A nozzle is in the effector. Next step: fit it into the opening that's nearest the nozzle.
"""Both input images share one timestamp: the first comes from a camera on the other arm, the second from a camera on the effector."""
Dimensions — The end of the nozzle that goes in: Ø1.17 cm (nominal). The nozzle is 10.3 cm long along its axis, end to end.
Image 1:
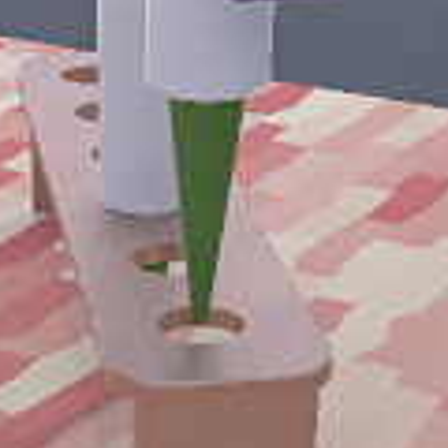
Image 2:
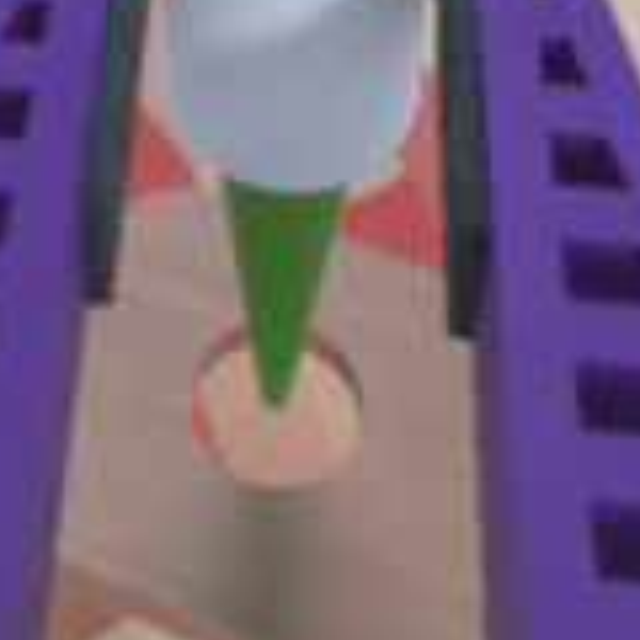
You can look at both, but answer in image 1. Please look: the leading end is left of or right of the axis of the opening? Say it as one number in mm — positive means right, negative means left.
0

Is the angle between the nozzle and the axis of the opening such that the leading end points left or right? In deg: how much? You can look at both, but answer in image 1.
0°

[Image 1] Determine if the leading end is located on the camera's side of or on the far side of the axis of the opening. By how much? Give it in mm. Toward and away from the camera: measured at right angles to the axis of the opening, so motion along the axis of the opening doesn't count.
0 mm

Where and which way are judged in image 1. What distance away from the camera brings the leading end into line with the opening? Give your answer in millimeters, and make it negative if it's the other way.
0
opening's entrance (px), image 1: (200, 324)
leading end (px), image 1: (199, 324)
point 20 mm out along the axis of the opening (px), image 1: (204, 201)
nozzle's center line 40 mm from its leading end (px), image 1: (207, 66)
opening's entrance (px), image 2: (276, 400)
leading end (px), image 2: (274, 396)
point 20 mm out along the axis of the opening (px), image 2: (282, 247)
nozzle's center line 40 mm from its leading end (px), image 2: (289, 64)
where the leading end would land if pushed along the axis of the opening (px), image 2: (274, 397)
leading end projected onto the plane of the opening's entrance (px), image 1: (199, 325)
